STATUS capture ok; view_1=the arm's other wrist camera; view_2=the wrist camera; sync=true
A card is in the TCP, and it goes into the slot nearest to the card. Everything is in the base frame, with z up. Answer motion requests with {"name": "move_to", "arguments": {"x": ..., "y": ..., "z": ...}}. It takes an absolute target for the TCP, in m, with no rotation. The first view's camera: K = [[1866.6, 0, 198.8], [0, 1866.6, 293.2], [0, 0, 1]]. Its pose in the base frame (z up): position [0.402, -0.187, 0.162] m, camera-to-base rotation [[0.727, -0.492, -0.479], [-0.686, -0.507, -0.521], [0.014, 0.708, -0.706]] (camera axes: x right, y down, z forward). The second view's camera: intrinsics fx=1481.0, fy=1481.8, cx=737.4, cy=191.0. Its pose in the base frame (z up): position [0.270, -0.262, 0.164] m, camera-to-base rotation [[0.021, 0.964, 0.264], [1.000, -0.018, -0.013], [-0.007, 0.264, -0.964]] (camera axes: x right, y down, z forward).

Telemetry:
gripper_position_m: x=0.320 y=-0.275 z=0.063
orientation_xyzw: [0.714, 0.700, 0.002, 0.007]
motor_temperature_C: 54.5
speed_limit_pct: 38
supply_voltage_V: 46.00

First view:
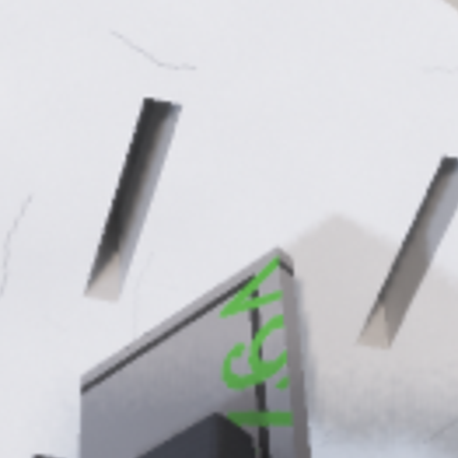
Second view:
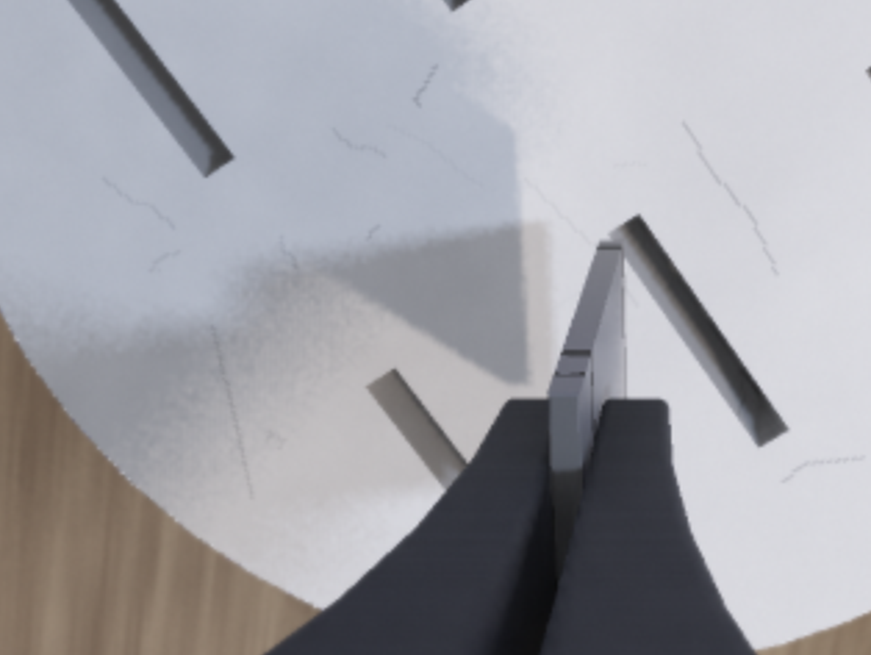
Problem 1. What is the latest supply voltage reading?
46.00 V
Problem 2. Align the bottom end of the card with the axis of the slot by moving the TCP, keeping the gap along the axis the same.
{"name": "move_to", "arguments": {"x": 0.320, "y": -0.268, "z": 0.063}}
